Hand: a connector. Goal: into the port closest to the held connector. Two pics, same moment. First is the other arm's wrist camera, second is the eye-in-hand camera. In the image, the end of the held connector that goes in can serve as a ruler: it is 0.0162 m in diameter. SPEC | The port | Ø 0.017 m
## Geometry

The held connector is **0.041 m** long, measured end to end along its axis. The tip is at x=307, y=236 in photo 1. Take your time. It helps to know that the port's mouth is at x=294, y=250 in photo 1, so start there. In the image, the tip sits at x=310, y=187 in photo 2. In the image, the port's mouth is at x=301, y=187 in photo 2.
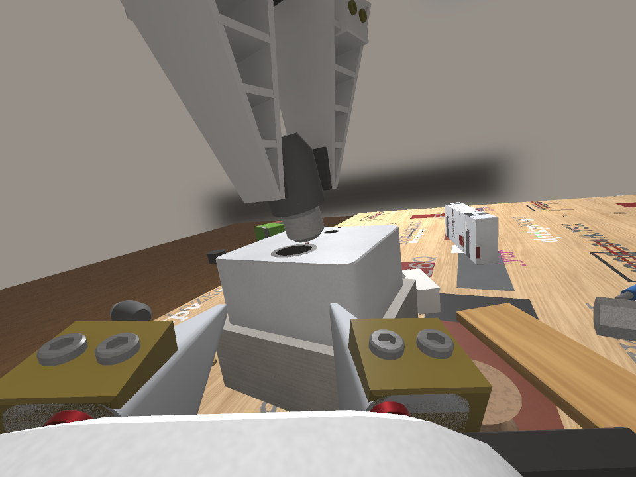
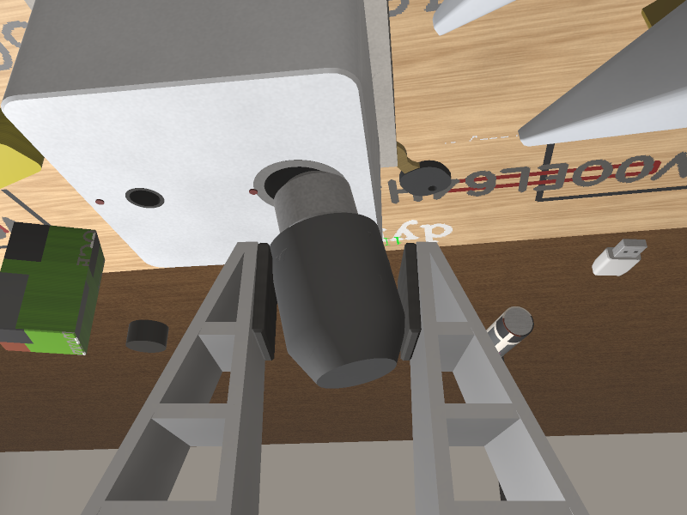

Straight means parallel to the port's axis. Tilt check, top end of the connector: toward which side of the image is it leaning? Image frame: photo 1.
Left

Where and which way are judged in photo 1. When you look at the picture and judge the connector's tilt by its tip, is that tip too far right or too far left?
The tip is too far right.

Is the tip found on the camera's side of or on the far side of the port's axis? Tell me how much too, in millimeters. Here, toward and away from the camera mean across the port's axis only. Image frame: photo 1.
10.0 mm to the camera's side

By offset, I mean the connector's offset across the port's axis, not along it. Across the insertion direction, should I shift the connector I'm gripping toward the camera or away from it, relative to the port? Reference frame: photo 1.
I should shift it away from the camera.

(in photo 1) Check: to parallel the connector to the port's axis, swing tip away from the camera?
No

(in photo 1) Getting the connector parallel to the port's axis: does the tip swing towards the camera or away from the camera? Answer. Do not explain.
Towards

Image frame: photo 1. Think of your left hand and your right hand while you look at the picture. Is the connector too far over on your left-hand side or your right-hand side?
It's too far over on the right-hand side.
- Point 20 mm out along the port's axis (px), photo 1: x=287, y=207
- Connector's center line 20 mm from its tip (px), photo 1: x=293, y=191
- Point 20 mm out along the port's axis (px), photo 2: x=298, y=265
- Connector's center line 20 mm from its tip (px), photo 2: x=331, y=271
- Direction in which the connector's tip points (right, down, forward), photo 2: [-0.23, -0.86, 0.45]
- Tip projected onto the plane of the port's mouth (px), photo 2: x=310, y=157
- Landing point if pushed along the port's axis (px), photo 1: x=309, y=253

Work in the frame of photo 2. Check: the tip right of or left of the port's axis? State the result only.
Right

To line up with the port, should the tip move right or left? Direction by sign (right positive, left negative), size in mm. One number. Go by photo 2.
-2.0
